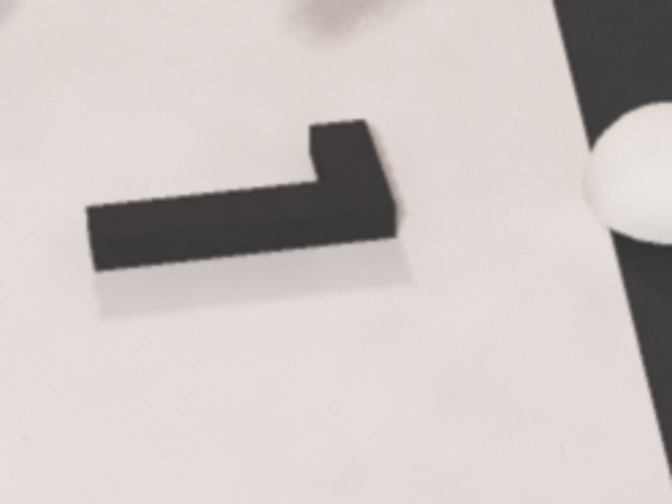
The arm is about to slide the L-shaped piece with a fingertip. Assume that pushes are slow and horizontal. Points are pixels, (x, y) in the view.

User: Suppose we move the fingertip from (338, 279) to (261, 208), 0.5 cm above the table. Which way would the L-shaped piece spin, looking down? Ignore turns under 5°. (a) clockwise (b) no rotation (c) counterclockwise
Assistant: b
